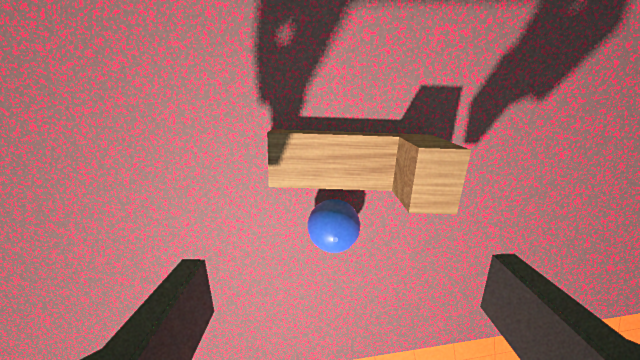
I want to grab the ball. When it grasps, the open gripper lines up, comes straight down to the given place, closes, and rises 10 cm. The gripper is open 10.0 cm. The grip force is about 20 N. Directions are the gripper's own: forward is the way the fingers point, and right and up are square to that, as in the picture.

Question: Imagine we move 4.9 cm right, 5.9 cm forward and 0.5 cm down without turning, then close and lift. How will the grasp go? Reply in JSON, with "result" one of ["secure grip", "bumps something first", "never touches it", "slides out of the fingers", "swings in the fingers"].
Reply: {"result": "bumps something first"}

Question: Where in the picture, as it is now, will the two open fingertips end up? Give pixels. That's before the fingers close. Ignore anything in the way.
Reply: (335, 219) and (506, 216)

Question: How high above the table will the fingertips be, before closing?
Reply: 1.7 cm

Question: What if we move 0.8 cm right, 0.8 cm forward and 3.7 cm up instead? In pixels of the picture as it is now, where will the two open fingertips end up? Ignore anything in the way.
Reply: (226, 182) and (514, 177)

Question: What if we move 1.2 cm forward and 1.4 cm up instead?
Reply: (217, 235) and (473, 231)
